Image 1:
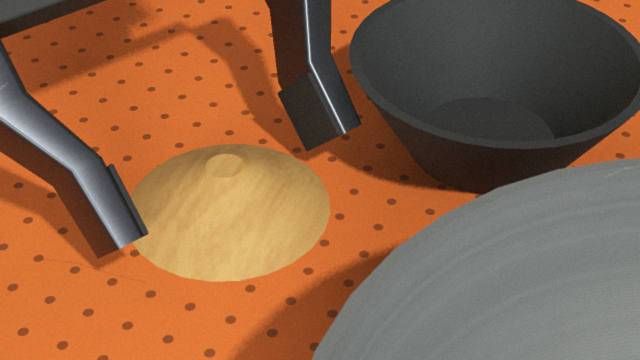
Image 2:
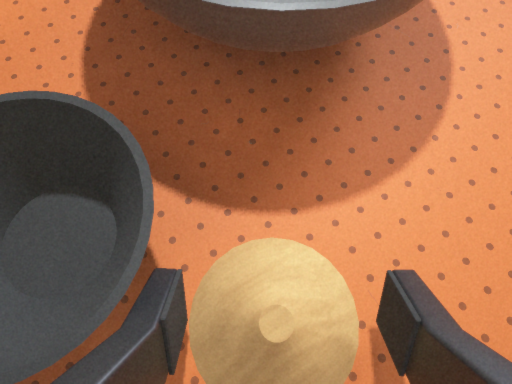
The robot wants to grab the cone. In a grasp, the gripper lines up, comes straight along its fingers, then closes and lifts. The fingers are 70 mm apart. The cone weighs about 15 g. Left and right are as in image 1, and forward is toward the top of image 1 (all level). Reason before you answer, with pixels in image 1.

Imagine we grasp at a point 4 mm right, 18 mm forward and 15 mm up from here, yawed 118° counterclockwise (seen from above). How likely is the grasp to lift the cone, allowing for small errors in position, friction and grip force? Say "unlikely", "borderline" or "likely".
Open fingertips: [150, 89] and [351, 141]
Their height above the table: 31 mm
Way in: clear.
Between the pads: nothing. They close 7 mm to the side of it.
Answer: unlikely
